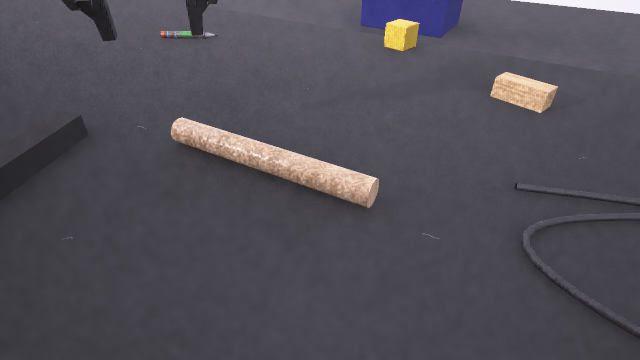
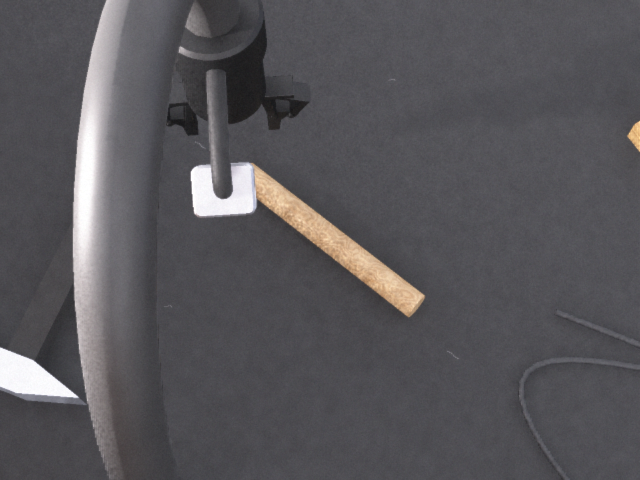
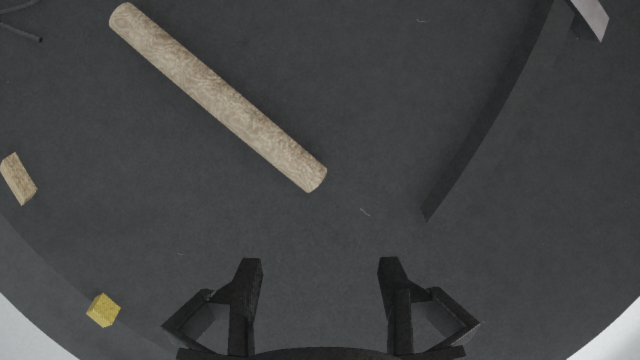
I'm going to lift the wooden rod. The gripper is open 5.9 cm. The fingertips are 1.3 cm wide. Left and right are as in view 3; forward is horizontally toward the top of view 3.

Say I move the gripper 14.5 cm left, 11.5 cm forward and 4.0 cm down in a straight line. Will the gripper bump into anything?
No.
